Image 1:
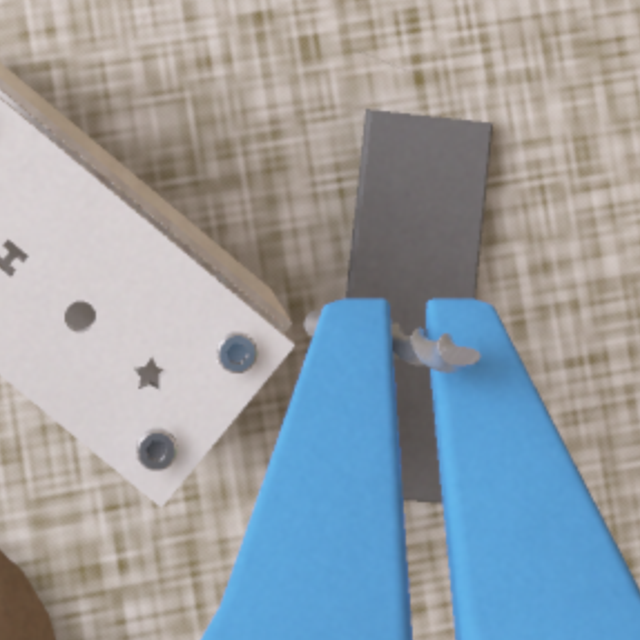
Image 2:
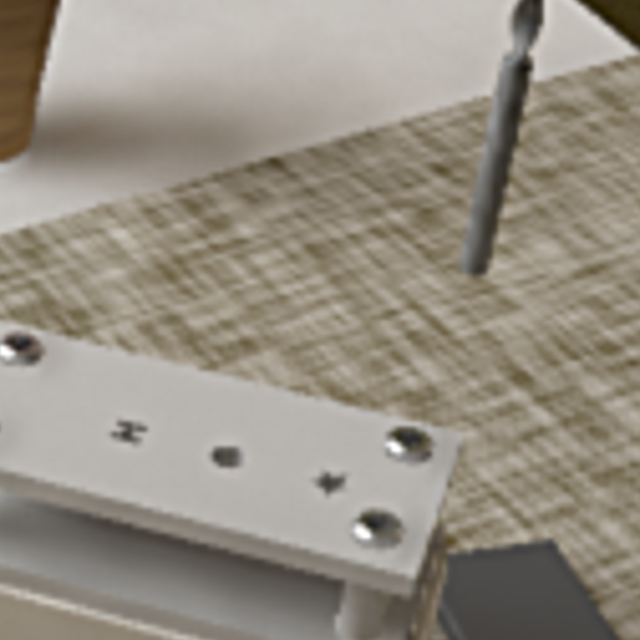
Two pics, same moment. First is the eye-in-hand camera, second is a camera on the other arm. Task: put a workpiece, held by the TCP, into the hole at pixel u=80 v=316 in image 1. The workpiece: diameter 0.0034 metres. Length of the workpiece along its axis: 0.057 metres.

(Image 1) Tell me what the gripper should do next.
Swing the workpiece's rear end 5° left and 6° down in the image, pivoting on its leading end. Shift the workpiece 29 mm left and 2 mm down in the image. Then guide it straight in.
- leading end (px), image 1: (317, 323)
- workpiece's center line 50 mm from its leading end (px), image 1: (436, 350)
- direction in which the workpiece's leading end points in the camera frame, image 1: [-0.20, 0.16, 0.97]
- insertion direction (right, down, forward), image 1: [-0.11, 0.05, 0.99]
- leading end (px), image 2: (472, 271)
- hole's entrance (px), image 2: (228, 457)
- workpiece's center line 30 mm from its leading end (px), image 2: (526, 19)
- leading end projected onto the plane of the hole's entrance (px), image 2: (446, 403)
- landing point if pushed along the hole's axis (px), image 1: (300, 300)
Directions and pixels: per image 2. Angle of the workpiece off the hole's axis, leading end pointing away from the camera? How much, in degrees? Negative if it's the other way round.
-8
